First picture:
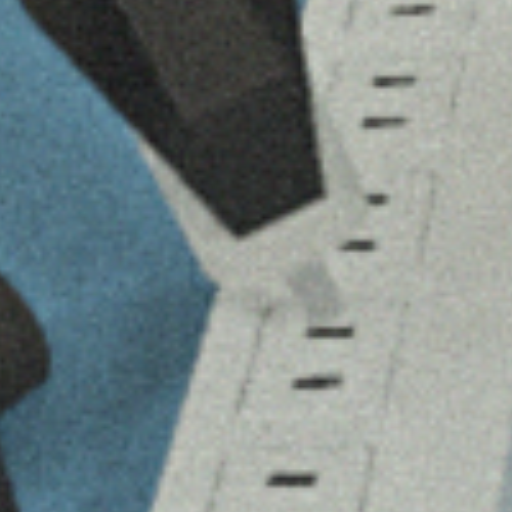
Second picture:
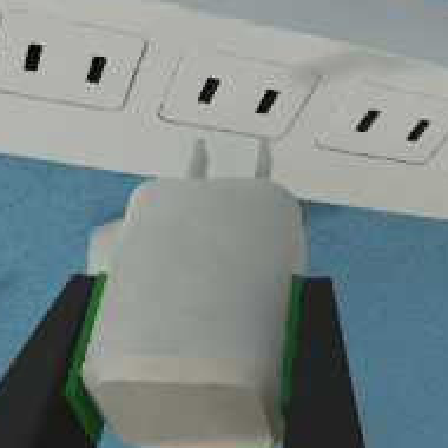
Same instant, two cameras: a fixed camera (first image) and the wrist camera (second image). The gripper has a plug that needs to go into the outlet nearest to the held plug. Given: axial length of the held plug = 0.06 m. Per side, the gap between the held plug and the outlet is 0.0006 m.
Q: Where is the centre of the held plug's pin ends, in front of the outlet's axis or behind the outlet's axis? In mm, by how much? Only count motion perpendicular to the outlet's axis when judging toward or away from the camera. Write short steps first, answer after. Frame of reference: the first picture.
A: The first picture: tip at (313, 293), outlet at (324, 357)
The second picture: tip at (235, 149), outlet at (238, 96)
Let g be the gap along the axis, d the offset away from the first picture's camera, and s the offset to the right in the first picture
s ≈ 0.5 mm
In the first picture it looks 9.8 mm out along the axis: 0.81 g + 0.59 d = 9.8
In the second picture it looks -1.4 mm across the axis (right is positive): 0.99 d - 0.1 s = -1.4
Solving: g = 13.1 mm, d = -1.4 mm
Final answer: 1.4 mm in front

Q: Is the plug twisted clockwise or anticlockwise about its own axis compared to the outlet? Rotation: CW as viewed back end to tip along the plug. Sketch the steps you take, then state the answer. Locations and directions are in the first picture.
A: Across its tip, its midline runs from (294, 302) to (332, 283)
Matched to the outlet, that would run from (293, 295) to (333, 290)
So it's rolled about 27° anticlockwise
Final answer: anticlockwise

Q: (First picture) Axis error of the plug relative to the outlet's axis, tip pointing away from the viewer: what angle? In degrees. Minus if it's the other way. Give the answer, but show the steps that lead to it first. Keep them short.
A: Tip at (313, 293)
10 mm back along its center line: (292, 251)
If it were straight, that would be at (301, 239)
The difference has a component of 7.7 px toward the viewer
At about 3.76 px/mm, that's 7.7 / 3.76 = 2.0 mm
Its back end leans asin(2.0 / 10) = 12° that way, so its tip points away from the viewer
Final answer: 12

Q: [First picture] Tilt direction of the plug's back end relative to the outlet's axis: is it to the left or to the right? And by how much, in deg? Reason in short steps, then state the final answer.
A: Tip at (313, 293)
10 mm back along its center line: (292, 251)
If it were straight, that would be at (301, 239)
The difference has a component of 11.2 px to the left
At about 6.77 px/mm, that's 11.2 / 6.77 = 1.7 mm
Its back end leans asin(1.7 / 10) = 10° that way, so its tip points to the right
Final answer: 10 deg left

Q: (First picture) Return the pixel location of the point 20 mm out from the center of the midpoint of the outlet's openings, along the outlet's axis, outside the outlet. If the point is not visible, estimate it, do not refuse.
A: (300, 252)

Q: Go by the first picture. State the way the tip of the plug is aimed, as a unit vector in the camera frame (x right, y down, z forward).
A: [0.17, 0.59, 0.79]

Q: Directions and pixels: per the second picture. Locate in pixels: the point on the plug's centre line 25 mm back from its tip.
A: (215, 245)

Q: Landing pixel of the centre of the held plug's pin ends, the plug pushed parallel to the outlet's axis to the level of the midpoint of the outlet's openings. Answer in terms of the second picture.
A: (231, 98)

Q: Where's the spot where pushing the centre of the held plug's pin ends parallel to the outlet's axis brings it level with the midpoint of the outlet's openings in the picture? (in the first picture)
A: (328, 361)

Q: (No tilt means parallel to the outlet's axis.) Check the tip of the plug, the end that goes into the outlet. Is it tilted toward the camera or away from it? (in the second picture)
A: Away from it

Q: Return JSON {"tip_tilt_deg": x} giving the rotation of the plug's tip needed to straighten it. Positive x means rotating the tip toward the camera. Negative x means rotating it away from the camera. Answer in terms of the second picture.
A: {"tip_tilt_deg": 11}
